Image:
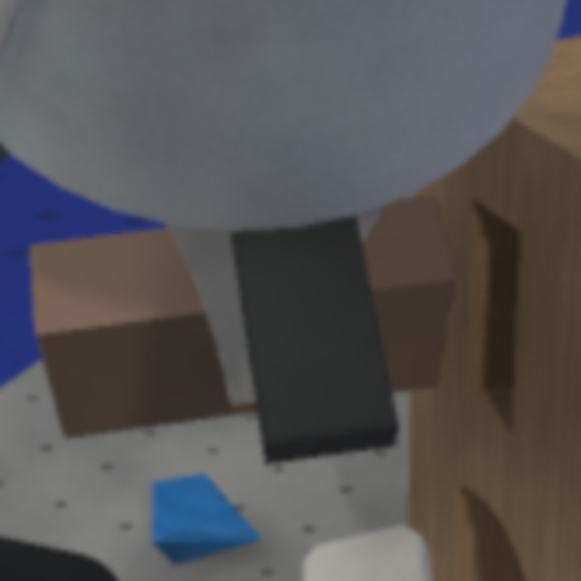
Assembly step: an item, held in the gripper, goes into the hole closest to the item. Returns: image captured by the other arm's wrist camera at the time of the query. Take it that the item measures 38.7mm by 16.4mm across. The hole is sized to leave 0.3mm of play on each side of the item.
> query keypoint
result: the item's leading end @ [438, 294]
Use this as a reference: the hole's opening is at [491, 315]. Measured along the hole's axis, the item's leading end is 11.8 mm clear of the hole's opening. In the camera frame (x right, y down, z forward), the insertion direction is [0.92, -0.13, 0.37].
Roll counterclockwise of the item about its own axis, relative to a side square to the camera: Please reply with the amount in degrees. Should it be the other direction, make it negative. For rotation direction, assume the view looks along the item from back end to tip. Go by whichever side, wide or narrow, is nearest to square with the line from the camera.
+28
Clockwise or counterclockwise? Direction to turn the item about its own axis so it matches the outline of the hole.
Counterclockwise
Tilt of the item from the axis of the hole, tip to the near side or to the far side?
Near side
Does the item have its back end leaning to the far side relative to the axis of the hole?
Yes
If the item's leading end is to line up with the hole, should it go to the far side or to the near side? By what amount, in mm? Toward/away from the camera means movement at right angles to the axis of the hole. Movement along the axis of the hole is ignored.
Far side, 5 mm
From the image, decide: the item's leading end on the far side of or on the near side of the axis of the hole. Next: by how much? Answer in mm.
Near side, 5 mm
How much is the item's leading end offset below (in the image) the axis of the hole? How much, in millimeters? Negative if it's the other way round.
-6
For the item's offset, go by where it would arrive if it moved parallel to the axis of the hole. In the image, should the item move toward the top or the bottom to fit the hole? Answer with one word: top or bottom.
bottom
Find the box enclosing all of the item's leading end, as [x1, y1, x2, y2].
[422, 197, 456, 382]
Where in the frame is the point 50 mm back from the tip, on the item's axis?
[149, 332]
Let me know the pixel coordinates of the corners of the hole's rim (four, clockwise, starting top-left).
[472, 196], [520, 231], [511, 435], [466, 392]
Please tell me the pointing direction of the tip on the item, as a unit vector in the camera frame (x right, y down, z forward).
[0.99, -0.12, 0.10]
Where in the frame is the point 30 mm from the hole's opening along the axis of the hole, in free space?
[337, 347]
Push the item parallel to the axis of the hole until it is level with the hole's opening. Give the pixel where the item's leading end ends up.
[497, 282]
